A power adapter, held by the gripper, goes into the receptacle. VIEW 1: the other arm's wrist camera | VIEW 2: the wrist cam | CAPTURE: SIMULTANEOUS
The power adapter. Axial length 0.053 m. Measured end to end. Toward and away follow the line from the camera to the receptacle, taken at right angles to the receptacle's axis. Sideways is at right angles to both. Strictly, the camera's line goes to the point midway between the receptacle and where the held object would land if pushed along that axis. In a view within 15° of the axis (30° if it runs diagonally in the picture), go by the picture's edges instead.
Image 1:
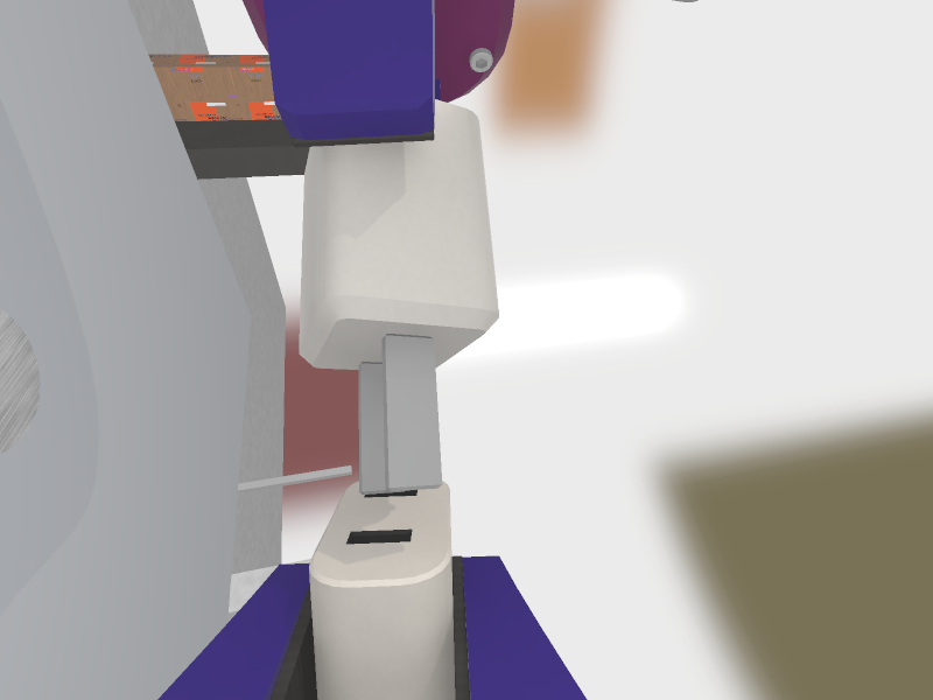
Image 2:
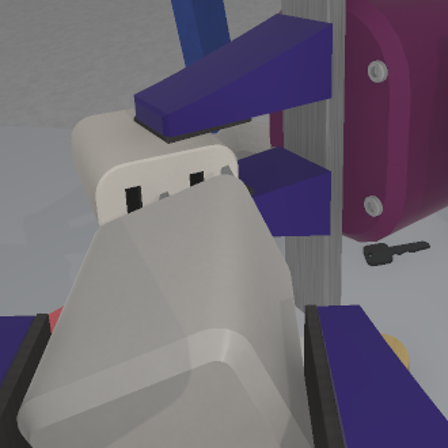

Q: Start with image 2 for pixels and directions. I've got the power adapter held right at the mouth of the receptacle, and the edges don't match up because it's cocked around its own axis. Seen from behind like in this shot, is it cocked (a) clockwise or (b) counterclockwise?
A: b

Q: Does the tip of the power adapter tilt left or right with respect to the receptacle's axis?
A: Right

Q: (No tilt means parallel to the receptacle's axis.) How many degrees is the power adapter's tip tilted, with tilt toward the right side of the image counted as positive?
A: 22°

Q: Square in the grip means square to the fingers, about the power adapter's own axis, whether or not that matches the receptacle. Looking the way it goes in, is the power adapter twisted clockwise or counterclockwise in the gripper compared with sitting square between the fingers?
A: It's twisted counterclockwise in the gripper.

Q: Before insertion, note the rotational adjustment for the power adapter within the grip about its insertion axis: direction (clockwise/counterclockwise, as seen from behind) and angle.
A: Clockwise, 24°

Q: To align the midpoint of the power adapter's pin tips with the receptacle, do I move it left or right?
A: Left

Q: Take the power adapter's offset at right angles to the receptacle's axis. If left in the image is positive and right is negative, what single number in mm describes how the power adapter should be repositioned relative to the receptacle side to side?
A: +6 mm
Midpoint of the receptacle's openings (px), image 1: [386, 512]
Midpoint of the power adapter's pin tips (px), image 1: [397, 491]
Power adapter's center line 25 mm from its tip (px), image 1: [391, 305]
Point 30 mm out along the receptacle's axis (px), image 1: [376, 292]
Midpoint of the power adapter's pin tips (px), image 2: [201, 192]
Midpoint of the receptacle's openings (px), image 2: [166, 197]
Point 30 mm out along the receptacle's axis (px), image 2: [228, 283]
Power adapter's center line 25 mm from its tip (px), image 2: [191, 278]
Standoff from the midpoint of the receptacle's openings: 5 mm
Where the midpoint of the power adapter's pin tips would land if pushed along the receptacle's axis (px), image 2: [192, 181]
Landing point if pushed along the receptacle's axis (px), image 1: [399, 531]

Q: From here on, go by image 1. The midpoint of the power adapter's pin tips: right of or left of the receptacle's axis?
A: Right

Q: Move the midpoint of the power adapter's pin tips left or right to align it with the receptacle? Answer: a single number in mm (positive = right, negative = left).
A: -2
